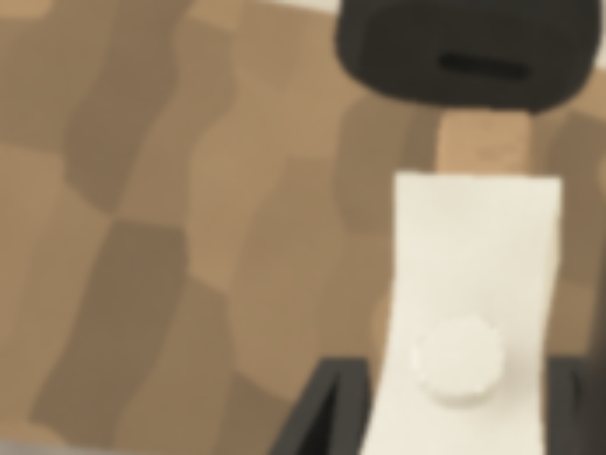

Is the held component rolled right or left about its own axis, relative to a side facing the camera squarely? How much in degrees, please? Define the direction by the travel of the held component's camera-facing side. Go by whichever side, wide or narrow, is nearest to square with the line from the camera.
Left, 4 degrees
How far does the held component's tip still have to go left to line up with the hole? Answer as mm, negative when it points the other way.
1
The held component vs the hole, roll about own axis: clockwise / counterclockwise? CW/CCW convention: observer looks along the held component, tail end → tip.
Counterclockwise
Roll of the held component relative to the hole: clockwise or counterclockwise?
Counterclockwise
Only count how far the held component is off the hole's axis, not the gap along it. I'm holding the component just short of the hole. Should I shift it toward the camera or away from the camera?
I should shift it toward the camera.
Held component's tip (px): (487, 117)
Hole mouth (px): (484, 67)
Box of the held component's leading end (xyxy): [442, 109, 532, 126]
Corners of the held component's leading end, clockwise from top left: (442, 109), (532, 112), (532, 126), (443, 123)
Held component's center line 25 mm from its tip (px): (462, 410)
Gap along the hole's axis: 4 mm
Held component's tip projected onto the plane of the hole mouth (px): (489, 77)
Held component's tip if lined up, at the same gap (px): (482, 107)
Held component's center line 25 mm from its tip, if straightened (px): (472, 410)
